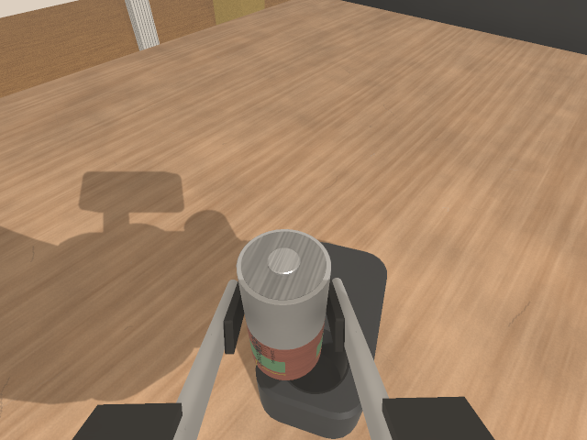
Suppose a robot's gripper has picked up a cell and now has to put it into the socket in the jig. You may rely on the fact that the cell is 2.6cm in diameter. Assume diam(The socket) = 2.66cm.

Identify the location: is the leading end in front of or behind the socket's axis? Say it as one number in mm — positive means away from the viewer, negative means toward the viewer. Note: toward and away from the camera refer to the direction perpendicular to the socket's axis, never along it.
-1.3
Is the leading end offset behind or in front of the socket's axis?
in front
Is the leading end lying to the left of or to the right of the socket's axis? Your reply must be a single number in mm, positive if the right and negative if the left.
-10.8
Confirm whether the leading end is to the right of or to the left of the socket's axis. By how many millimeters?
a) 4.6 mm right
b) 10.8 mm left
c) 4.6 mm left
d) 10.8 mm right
b
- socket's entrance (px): [314, 356]
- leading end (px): [286, 345]
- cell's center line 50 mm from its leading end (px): [283, 262]
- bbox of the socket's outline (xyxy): [280, 325, 347, 391]
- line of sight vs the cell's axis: 25°
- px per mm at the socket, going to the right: 2.5
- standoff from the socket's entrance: 11.8 mm
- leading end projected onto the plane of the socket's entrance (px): [286, 358]
